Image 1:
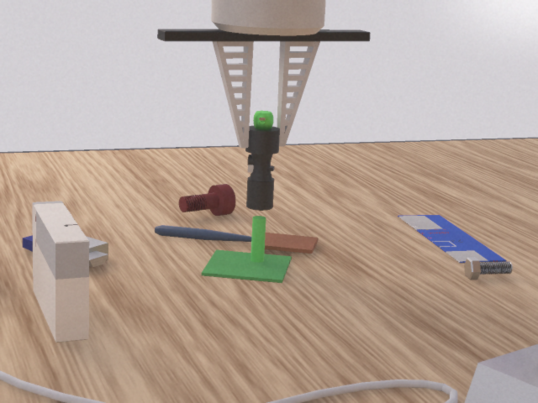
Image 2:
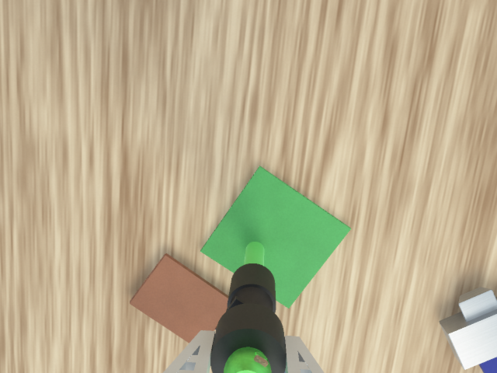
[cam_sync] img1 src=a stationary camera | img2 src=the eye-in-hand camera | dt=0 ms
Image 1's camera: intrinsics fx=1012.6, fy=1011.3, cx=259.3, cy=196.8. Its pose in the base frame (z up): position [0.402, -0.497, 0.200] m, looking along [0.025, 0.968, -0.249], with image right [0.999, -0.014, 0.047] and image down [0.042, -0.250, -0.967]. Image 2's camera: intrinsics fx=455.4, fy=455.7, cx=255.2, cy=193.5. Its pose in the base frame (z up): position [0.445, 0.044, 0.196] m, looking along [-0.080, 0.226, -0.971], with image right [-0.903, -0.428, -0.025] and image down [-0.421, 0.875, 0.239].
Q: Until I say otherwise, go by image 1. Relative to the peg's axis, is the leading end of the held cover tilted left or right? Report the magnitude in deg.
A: 0°
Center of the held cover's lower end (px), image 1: [259, 207]
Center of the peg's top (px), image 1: [259, 217]
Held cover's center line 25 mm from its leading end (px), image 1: [261, 168]
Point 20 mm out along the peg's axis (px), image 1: [260, 186]
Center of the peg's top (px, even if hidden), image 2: [253, 276]
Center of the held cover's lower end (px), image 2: [253, 283]
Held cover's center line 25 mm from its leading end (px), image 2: [251, 316]
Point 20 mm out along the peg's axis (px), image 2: [251, 299]
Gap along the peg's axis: 6.8 mm
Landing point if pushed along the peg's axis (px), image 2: [253, 276]
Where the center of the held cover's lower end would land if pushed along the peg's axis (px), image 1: [259, 217]
